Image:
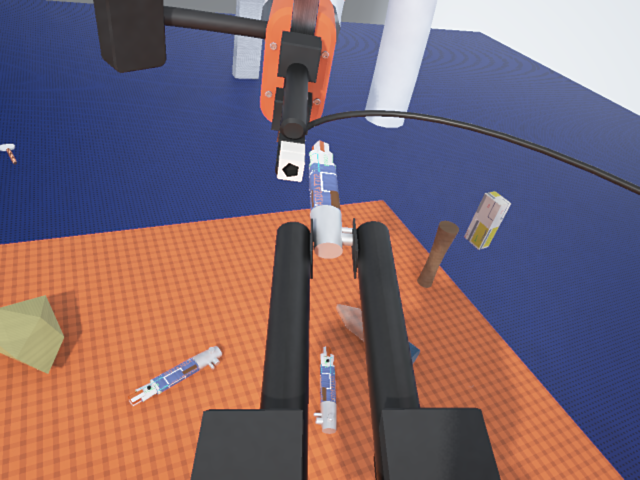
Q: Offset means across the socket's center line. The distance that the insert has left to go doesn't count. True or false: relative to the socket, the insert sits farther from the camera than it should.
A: False
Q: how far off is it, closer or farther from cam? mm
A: closer, 20.3 mm
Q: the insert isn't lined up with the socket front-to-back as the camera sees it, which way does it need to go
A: back, away from the camera
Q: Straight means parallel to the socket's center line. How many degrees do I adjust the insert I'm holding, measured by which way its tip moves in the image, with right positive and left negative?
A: 2°
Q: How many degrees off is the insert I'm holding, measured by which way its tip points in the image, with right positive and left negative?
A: -2°
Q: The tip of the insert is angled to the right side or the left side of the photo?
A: It is angled to the left side.
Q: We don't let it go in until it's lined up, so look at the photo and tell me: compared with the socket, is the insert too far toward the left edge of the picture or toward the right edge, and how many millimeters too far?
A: Toward the right edge, 14.0 mm
